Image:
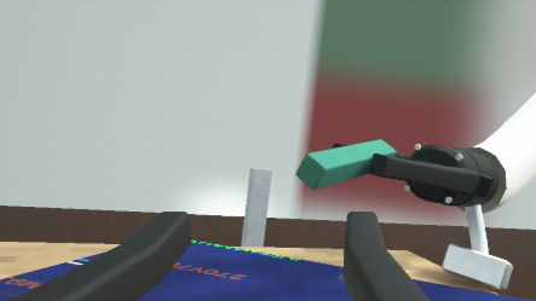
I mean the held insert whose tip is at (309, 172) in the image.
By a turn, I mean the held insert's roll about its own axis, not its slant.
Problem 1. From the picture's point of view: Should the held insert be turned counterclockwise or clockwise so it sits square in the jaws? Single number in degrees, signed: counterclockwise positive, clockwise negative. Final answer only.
24
